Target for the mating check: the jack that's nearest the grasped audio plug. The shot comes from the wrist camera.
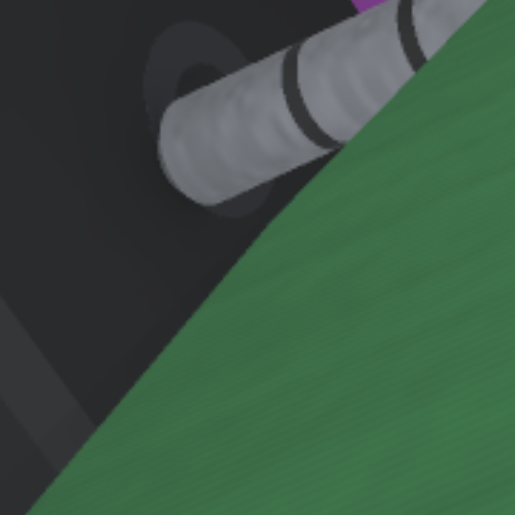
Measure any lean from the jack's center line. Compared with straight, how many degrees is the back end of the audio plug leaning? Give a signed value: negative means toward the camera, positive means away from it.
-1.9°
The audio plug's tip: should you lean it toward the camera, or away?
toward
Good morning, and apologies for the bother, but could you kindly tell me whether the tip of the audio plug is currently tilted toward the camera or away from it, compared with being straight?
Away
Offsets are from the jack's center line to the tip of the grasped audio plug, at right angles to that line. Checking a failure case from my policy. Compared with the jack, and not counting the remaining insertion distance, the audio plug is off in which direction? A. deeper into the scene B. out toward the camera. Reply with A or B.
B
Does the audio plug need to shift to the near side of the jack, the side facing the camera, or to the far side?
far
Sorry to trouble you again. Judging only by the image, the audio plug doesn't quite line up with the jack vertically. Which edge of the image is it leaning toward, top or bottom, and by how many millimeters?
Bottom, 1.4 mm
